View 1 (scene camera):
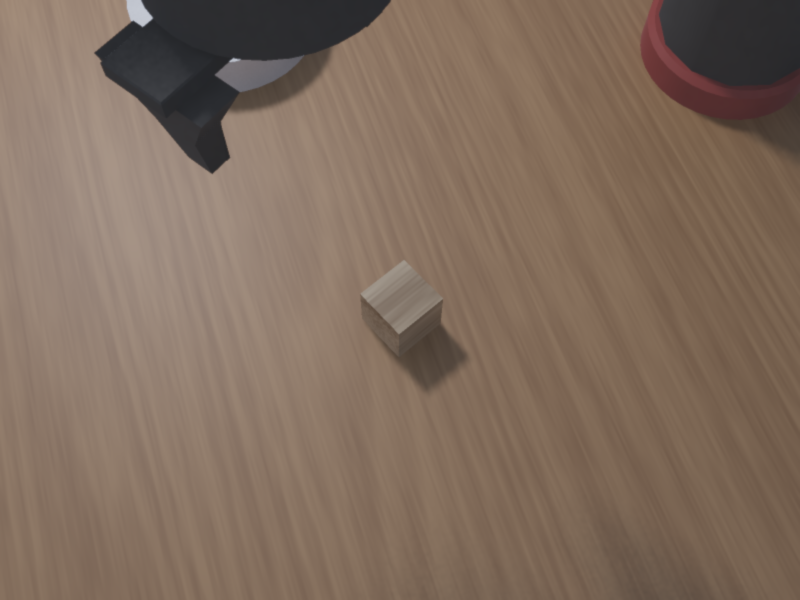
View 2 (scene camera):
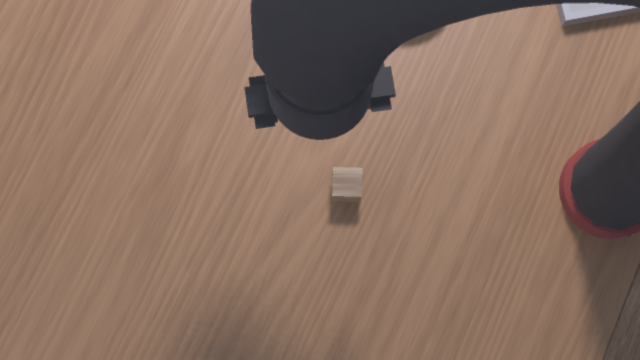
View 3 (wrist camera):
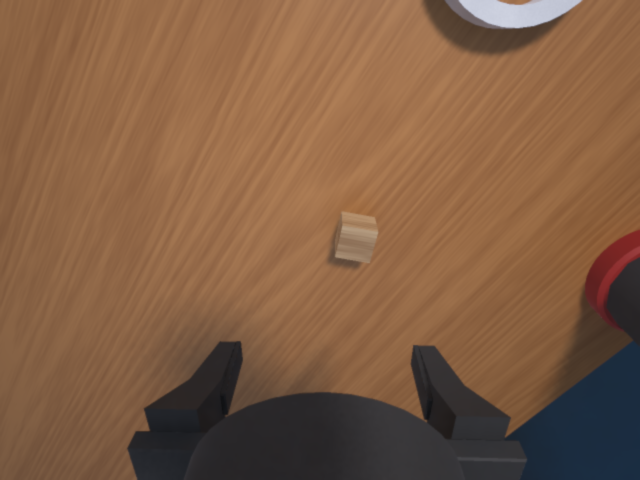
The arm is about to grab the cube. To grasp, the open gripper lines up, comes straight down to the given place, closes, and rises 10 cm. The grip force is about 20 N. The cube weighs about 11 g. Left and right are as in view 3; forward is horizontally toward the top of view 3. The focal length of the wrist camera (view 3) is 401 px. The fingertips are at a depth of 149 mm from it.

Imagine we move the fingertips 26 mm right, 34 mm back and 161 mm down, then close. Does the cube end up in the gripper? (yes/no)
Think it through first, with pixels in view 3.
Open fingertips: (321, 238) and (404, 240)
Their height above the table: 7 mm
Way in: clear.
The fingers overlap it by 18 mm from their tips.
Width at the pads: 25 mm
Once gripped, the pads press on it head-on.
Weight: about 11 g
Center of mass: (355, 236), 5 mm horizontally from the middle of where it's gripped
The pads can hold that.
Answer: yes

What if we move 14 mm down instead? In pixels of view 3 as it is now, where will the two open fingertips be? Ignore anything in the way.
(249, 326) and (405, 329)

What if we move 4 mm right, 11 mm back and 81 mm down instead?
(280, 266) and (391, 268)

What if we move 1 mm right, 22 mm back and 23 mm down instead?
(259, 352) and (400, 355)

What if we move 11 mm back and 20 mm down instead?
(253, 338) and (400, 341)
